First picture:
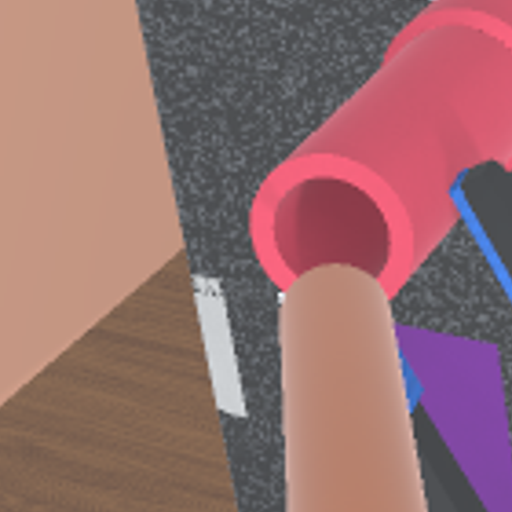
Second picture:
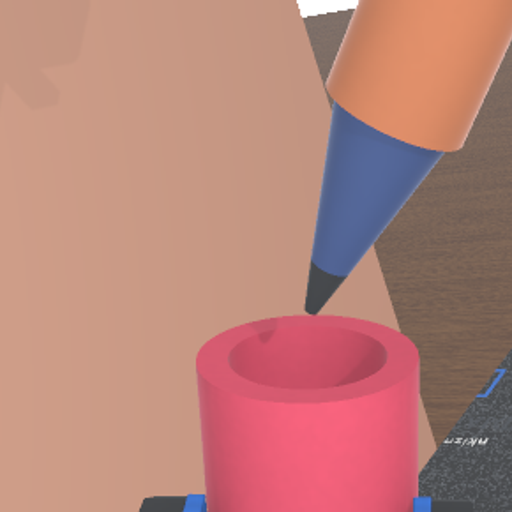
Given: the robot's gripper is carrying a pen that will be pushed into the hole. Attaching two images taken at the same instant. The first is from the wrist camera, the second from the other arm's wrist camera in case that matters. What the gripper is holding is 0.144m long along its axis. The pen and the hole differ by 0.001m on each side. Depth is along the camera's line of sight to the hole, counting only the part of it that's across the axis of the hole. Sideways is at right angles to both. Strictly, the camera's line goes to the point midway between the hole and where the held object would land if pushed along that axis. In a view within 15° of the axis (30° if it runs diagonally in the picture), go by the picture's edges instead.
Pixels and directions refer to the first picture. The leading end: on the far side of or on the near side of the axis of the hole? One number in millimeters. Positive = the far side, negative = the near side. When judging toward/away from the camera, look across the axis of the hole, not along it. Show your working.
The first picture: leading end at (330, 270), hole at (331, 235)
The second picture: leading end at (310, 311), hole at (308, 356)
Let g be the gap along the axis, d the offset away from the first picture's camera, and s the offset to the right in the first picture
s ≈ 2.1 mm
In the first picture it looks 2.4 mm out along the axis: 0.5 g + 0.87 d - 0.01 s = 2.4
In the second picture it looks 3.2 mm out along the axis: 0.92 g - 0.11 d - 0.38 s = 3.2
Solving: g = 4.4 mm, d = 0.3 mm
So: 0.3
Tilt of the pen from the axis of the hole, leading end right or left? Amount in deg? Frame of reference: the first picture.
11° left
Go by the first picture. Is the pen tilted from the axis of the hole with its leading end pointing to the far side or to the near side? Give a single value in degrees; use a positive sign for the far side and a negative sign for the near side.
20
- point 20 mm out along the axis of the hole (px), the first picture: (253, 318)
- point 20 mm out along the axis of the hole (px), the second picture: (298, 82)
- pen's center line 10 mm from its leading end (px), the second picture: (363, 188)
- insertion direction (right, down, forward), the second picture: [-0.02, 0.88, 0.48]
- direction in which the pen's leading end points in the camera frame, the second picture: [-0.40, 0.77, 0.49]
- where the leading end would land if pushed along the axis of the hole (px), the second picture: (312, 367)
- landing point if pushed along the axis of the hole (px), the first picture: (345, 252)
